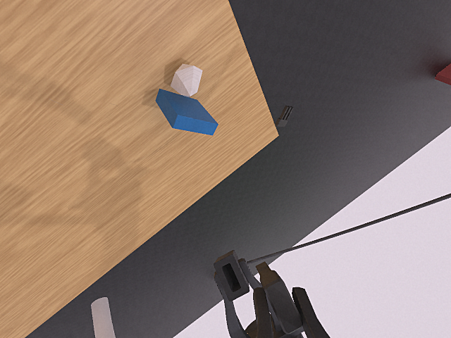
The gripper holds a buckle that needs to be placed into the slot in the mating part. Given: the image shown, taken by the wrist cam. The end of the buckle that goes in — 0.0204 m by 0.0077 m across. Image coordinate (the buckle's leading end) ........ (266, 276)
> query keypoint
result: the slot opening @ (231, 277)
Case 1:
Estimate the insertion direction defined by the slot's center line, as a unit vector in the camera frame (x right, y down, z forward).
[0.08, 0.26, 0.96]
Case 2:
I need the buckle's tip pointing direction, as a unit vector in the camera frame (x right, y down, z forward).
[-0.01, 0.16, 0.99]
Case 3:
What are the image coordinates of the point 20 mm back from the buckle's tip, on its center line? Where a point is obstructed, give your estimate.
(272, 287)
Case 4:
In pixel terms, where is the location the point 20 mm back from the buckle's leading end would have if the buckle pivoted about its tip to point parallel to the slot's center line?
(269, 284)
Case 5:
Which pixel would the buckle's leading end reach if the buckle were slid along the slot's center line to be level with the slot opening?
(262, 268)
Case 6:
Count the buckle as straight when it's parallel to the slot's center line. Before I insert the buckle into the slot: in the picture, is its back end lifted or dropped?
Dropped
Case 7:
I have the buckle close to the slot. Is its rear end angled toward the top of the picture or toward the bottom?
Bottom
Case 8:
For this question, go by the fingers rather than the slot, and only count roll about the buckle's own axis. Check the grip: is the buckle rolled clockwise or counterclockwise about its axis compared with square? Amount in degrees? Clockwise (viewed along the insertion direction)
25° counterclockwise
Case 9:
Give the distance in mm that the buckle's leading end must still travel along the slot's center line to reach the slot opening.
Can't tell exactly from nearly end-on: probably 23 to 44 mm. A side view would settle it.
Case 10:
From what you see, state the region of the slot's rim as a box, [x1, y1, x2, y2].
[221, 262, 241, 292]
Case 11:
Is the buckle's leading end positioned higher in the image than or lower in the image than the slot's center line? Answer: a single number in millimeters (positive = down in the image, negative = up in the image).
-7.0
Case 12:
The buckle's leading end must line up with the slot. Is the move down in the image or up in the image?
Down
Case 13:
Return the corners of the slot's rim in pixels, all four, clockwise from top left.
(221, 267), (229, 262), (241, 288), (232, 292)
